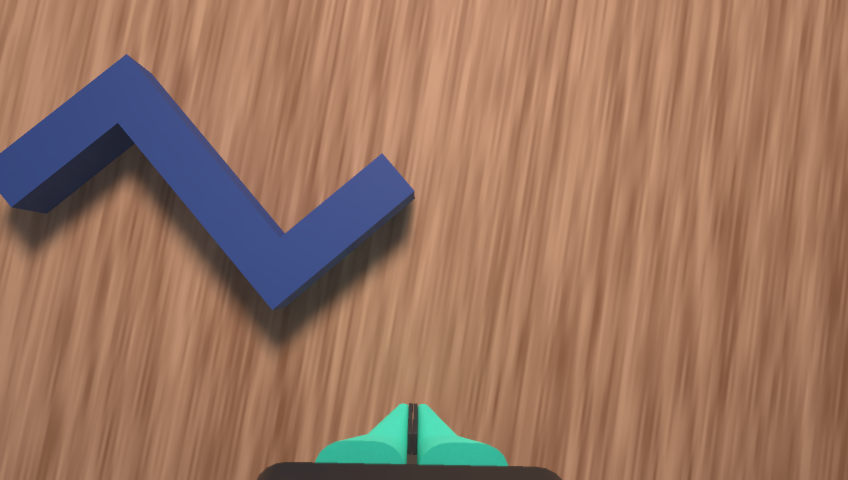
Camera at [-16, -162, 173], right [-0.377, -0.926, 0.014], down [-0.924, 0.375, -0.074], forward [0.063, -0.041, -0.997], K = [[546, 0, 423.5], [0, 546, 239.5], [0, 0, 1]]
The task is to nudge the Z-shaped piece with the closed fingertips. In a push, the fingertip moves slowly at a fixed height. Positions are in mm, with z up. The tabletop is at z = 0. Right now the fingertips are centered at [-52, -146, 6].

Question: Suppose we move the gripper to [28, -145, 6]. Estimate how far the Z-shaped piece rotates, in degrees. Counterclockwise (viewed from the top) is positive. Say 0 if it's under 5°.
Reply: 18

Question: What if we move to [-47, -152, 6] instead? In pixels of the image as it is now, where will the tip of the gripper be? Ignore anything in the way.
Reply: [426, 388]

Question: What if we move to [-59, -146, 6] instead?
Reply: [421, 434]
